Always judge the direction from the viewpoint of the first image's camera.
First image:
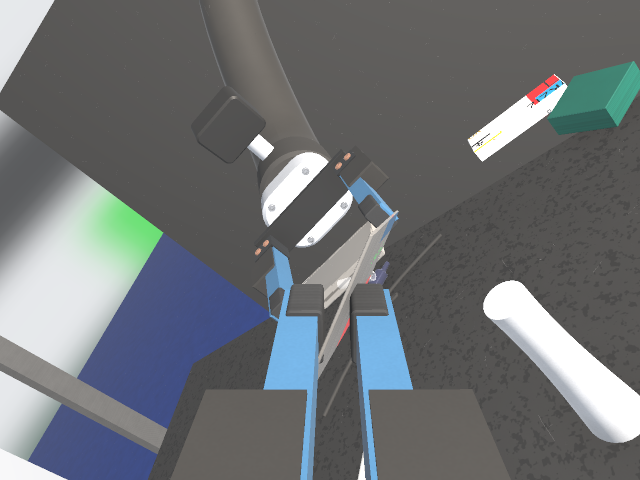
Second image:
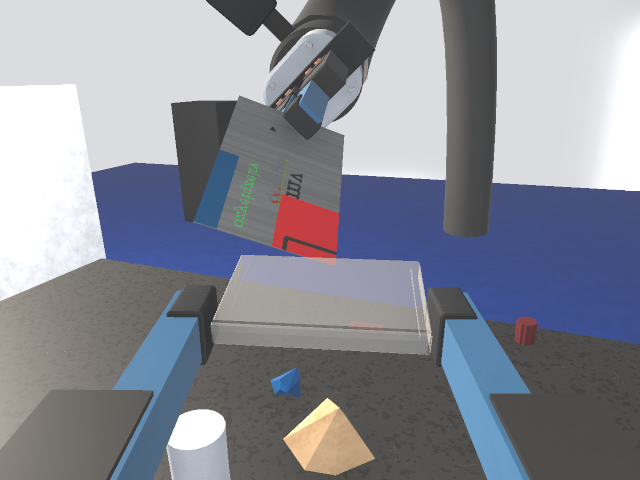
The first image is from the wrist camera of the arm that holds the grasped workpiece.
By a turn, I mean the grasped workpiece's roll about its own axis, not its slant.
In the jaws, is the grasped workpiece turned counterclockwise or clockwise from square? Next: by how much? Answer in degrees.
23.0 degrees clockwise
